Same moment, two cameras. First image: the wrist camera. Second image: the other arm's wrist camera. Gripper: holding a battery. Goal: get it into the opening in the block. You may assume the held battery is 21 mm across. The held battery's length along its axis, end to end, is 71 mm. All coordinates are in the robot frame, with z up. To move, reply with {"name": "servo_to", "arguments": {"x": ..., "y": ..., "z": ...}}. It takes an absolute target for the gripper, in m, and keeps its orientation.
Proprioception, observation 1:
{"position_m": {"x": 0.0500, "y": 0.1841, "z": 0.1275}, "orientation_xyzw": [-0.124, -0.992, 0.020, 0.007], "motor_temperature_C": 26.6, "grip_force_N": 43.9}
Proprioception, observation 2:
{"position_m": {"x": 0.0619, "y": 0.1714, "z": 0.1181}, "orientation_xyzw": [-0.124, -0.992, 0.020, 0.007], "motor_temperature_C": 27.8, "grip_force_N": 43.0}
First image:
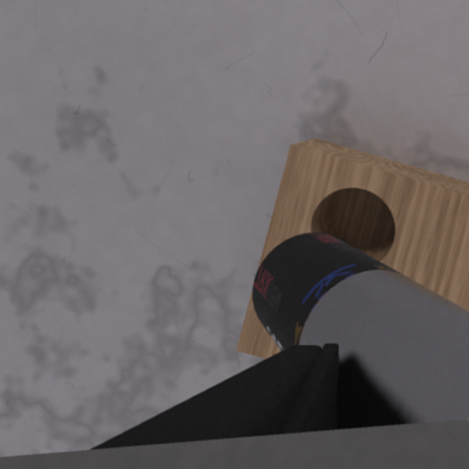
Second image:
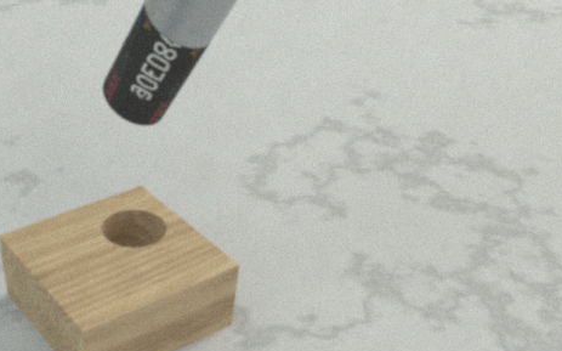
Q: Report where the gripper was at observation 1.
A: {"x": 0.0500, "y": 0.1841, "z": 0.1275}
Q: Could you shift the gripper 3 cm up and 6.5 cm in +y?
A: {"name": "servo_to", "arguments": {"x": 0.0619, "y": 0.2364, "z": 0.1481}}
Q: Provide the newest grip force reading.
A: 43.0 N
